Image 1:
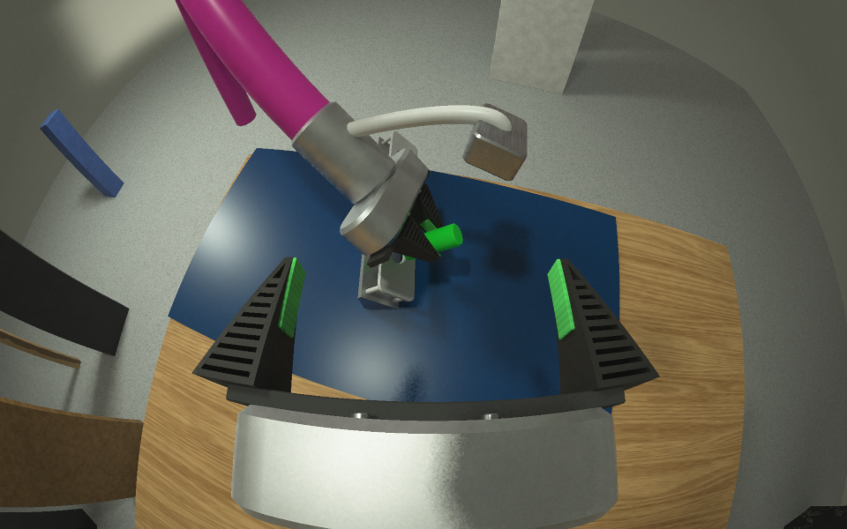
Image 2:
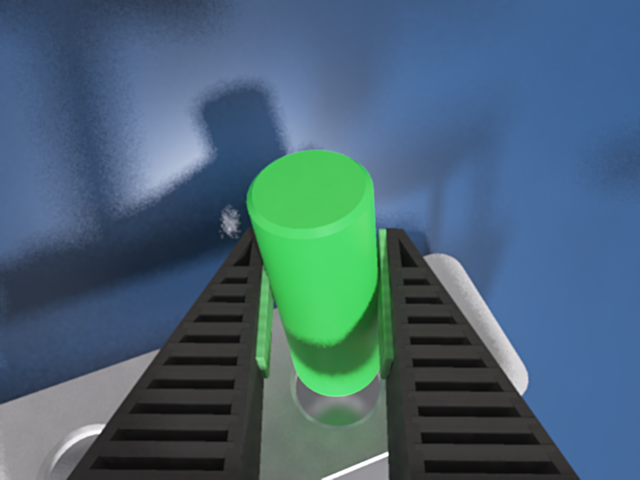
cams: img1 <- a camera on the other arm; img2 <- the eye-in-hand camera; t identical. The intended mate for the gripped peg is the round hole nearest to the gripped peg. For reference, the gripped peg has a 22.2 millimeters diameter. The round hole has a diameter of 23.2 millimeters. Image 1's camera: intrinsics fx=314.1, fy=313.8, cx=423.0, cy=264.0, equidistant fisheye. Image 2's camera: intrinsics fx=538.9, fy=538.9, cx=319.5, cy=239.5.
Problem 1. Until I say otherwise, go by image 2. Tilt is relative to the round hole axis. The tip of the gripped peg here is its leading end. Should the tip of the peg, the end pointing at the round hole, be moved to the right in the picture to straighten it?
No
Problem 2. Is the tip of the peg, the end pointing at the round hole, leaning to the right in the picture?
Yes
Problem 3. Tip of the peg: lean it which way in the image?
Left
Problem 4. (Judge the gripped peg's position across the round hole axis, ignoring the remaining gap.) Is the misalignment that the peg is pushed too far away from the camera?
Yes
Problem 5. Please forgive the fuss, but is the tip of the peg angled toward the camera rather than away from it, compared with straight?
Yes
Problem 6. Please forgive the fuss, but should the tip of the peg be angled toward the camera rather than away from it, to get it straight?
No
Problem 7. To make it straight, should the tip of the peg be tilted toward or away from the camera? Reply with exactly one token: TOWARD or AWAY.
AWAY
